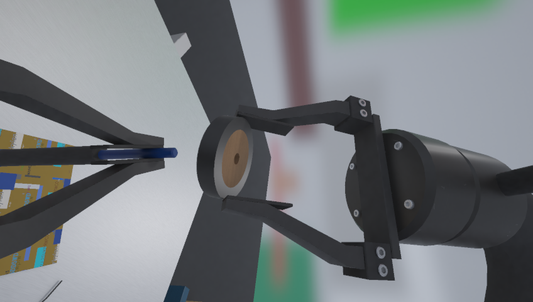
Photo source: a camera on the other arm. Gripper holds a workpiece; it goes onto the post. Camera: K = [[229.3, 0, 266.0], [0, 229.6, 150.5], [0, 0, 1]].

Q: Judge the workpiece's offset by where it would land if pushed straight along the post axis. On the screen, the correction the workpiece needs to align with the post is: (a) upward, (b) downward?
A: (a) upward

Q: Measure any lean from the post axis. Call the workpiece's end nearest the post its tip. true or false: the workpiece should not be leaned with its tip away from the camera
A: true

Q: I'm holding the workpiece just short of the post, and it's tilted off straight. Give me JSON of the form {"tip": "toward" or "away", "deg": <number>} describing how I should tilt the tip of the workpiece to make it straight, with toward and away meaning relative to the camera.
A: {"tip": "toward", "deg": 6}

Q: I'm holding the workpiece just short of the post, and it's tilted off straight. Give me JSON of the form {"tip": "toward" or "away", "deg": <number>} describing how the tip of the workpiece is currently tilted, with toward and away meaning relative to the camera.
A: {"tip": "away", "deg": 6}

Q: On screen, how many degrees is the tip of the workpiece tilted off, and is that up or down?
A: 10°, up

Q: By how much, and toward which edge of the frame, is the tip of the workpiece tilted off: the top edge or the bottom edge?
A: 10° toward the top edge
